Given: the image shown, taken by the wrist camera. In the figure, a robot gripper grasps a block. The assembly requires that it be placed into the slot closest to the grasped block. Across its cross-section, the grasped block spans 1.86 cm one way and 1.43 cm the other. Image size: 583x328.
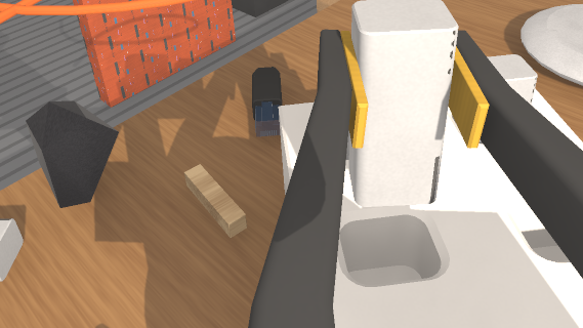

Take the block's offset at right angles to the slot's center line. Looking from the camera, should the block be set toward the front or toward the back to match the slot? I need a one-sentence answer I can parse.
It should be set toward the back.
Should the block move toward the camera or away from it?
away
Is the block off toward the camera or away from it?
toward
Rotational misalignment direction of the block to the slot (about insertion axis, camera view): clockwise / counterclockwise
clockwise
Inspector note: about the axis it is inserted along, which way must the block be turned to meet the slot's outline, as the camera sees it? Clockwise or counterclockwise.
counterclockwise
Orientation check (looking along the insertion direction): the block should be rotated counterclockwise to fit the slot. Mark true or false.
True
